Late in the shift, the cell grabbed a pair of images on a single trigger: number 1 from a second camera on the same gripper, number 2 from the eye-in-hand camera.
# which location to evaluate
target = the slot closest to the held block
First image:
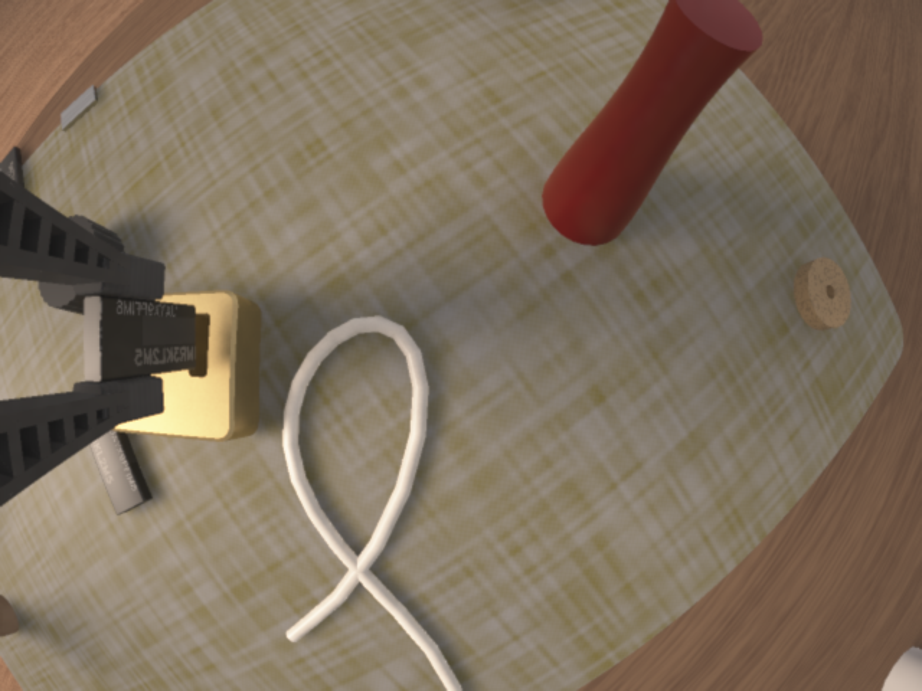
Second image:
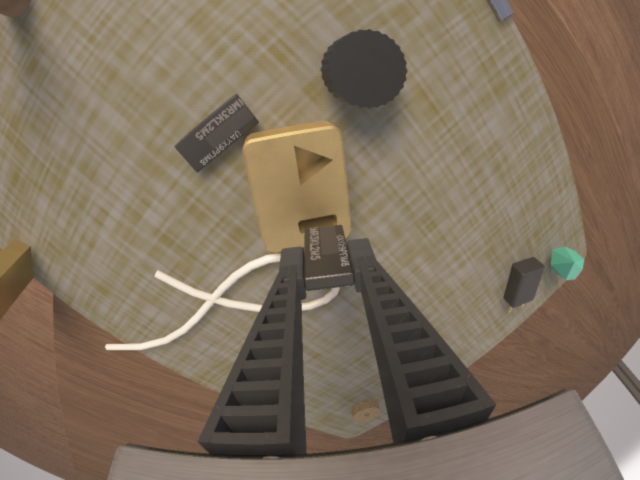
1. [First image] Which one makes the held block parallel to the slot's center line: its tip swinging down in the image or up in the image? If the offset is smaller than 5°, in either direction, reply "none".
down
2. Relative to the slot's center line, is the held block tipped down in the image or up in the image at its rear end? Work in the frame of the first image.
down
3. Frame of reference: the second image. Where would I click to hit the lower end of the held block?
(323,232)
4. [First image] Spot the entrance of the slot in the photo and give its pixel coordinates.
(198,344)
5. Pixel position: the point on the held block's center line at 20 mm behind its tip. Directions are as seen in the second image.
(325,250)
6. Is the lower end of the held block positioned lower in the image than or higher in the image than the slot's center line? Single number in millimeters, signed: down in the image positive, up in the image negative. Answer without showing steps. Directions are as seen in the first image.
-1.9
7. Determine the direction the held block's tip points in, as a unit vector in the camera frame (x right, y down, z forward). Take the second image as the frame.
[-0.04, -0.49, 0.87]
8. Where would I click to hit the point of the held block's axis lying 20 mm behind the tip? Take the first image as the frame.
(152,337)
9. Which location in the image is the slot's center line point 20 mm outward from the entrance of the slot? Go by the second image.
(324,240)
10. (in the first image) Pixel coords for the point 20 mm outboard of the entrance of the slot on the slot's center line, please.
(168,338)
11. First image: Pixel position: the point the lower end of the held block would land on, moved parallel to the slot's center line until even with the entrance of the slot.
(201,340)
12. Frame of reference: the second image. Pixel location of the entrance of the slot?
(318,223)
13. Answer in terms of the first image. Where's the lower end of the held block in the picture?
(187,337)
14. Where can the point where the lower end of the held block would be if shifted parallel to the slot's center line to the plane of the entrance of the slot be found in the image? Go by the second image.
(321,224)
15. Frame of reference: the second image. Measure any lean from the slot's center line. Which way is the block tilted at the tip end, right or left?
Right
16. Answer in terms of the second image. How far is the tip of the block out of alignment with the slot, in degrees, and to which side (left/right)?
7 degrees, right
